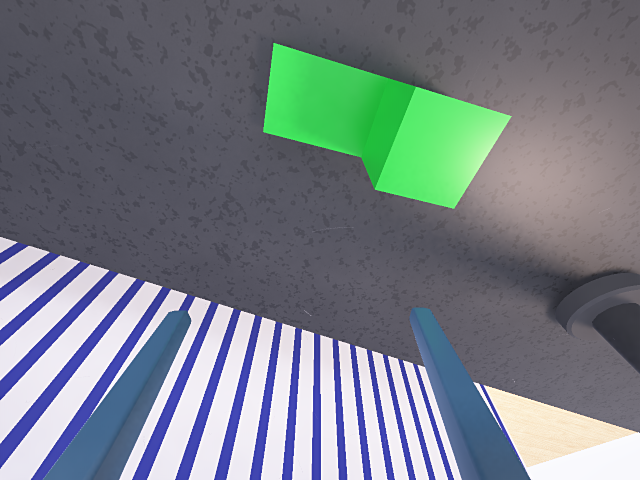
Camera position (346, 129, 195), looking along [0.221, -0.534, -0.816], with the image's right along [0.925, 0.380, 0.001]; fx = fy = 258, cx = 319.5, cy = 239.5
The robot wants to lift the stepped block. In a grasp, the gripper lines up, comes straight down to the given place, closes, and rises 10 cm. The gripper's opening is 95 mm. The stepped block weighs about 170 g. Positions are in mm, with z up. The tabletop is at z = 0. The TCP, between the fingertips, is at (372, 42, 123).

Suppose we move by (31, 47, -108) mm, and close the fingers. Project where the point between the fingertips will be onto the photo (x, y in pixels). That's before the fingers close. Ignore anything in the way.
(373, 159)

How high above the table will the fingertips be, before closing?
15 mm

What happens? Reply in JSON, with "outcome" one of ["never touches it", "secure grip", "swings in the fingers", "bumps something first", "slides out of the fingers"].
{"outcome": "secure grip"}

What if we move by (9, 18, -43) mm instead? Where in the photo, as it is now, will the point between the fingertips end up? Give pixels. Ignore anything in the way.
(331, 232)

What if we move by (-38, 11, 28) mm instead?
(180, 339)

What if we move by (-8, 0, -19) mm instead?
(287, 279)

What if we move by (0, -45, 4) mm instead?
(269, 374)
